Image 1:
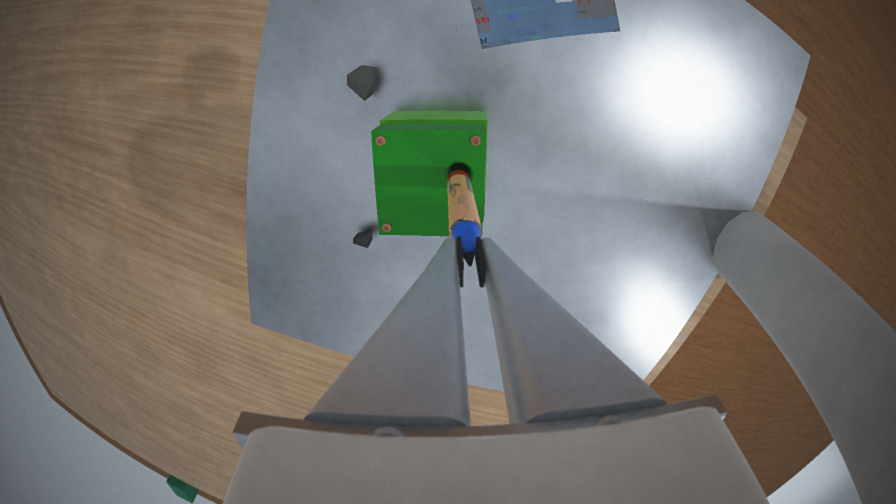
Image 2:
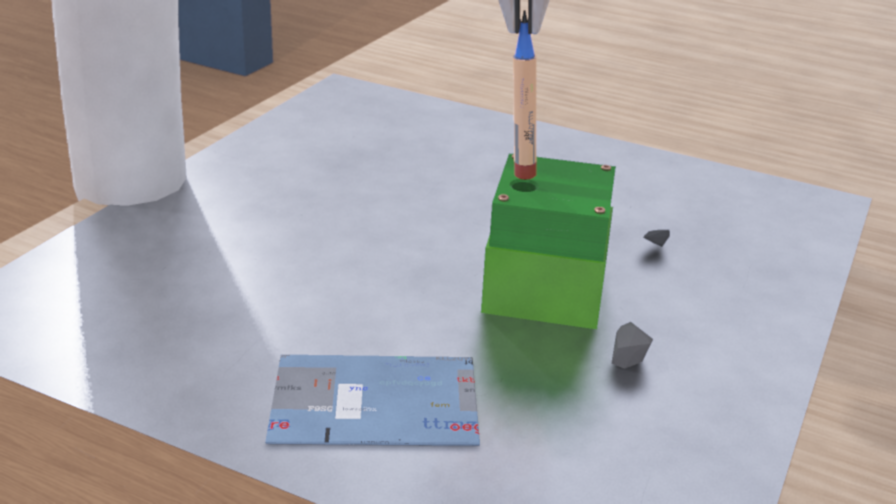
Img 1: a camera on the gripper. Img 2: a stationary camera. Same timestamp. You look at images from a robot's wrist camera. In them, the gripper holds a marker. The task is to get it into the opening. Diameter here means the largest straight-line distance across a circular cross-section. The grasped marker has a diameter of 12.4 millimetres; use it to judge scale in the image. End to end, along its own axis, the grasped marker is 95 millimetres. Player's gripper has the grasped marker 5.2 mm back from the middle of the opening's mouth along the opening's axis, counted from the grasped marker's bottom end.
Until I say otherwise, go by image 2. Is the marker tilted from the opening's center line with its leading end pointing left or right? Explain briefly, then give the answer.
Leading end at [525, 175]
50 mm back along its center line: [525, 92]
If it were straight, that would be at [532, 91]
The difference has a component of 7.9 px left
At about 1.88 px/mm, that's 7.9 / 1.88 = 4.2 mm
Its back end leans asin(4.2 / 50) = 5° that way, so its leading end points right
=> right
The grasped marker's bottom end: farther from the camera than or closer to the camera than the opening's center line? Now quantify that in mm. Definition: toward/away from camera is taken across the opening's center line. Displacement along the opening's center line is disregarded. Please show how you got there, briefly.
Image 2: leading end at [525, 175], opening at [524, 185]
Image 1: leading end at [458, 180], opening at [458, 174]
Let g be the gap along the axis, d the offset away from image 2's camera, and s the offset to the right in image 2
s ≈ 0.2 mm
In image 2 it looks 5.5 mm out along the axis: 0.89 g + 0.45 d = 5.5
In image 1 it looks 3.3 mm out along the axis: 0.3 g + 0.93 d + 0.2 s = 3.3
Solving: g = 5.3 mm, d = 1.8 mm
=> farther, 1.8 mm
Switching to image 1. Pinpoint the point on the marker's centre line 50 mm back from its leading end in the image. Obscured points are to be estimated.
[463, 213]
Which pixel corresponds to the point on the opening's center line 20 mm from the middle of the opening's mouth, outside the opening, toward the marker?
[457, 186]
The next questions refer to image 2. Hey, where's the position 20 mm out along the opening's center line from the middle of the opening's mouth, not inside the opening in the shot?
[527, 152]
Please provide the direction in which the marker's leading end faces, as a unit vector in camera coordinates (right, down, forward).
[0.04, 0.86, 0.52]
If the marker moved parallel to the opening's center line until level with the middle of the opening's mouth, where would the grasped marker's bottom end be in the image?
[524, 183]
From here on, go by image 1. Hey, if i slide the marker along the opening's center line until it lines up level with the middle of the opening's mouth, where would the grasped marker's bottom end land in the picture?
[458, 177]
